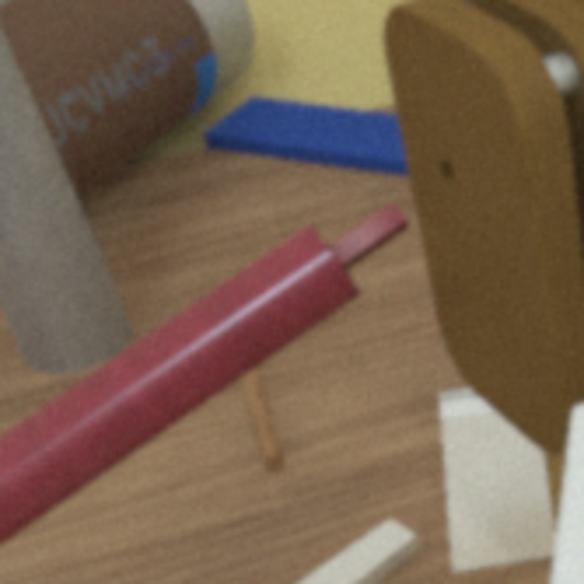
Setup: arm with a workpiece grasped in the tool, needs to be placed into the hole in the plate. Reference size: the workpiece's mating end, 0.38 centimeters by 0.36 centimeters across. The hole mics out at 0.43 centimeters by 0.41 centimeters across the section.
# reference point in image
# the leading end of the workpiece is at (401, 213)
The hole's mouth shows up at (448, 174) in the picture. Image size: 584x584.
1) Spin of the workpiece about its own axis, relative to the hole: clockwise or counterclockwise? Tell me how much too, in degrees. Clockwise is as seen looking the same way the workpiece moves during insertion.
Hard to tell from this view: somewhere between 42° clockwise and 11° counterclockwise. A closer look or another angle would help.
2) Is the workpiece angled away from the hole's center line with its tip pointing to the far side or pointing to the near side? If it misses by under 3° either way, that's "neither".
Near side
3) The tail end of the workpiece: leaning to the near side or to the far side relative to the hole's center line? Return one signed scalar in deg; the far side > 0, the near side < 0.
+18
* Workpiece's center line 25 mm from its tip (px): (234, 328)
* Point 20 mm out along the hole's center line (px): (304, 229)
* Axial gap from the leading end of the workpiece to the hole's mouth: 7.5 mm
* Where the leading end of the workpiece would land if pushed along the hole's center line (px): (453, 193)
